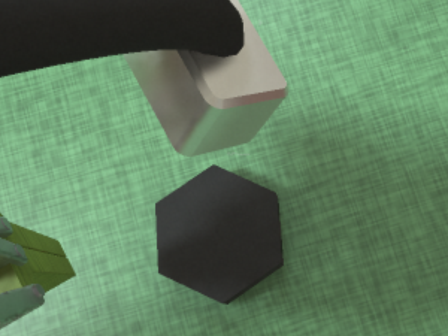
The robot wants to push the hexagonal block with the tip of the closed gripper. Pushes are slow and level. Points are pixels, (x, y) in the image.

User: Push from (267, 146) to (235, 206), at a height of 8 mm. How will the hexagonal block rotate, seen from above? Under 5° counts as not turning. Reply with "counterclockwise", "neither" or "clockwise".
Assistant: neither
